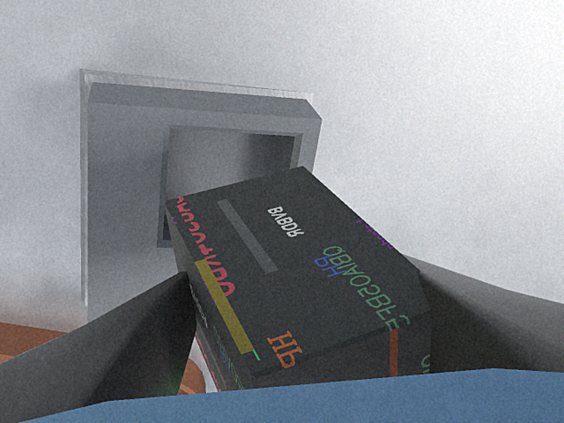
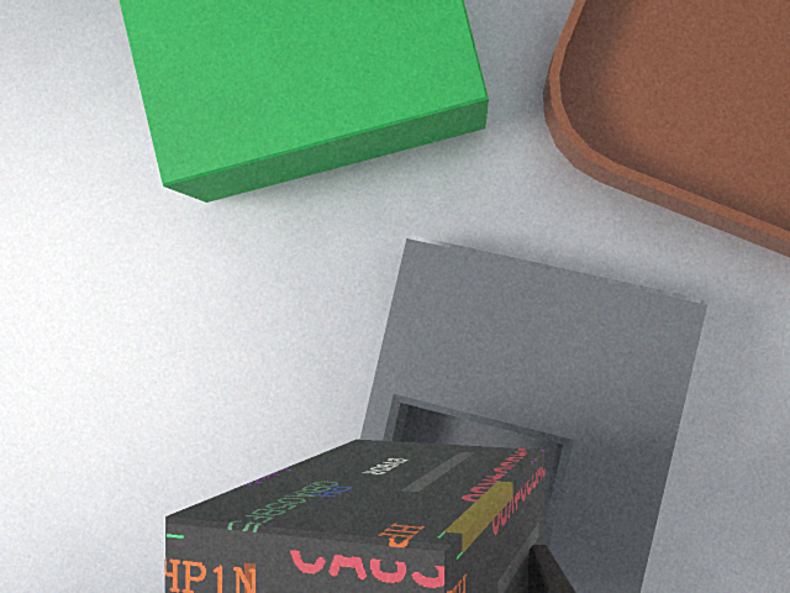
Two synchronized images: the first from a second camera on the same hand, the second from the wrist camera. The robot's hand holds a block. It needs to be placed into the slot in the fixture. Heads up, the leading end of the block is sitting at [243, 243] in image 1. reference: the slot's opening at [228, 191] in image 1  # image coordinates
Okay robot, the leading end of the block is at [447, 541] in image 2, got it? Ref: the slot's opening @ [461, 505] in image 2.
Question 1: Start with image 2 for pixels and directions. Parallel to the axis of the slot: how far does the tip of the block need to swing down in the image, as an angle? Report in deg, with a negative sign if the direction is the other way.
+0.5
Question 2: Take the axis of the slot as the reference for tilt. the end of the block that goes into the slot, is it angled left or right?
right
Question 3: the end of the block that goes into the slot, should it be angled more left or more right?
left
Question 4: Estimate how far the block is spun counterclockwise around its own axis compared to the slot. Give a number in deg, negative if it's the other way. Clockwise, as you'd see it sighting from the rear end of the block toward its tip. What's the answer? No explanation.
+13.3
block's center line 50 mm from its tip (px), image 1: [316, 351]
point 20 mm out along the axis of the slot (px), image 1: [236, 220]
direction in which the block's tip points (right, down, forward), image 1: [-0.37, -0.42, 0.83]
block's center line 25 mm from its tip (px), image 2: [409, 579]
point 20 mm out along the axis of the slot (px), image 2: [453, 526]
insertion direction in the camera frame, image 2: [0.17, 0.04, 0.98]
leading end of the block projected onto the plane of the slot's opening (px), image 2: [460, 504]
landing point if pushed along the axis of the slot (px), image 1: [228, 192]
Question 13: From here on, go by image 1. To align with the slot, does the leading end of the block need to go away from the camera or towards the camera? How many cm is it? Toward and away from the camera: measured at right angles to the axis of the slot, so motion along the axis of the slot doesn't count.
towards, 0.03 cm
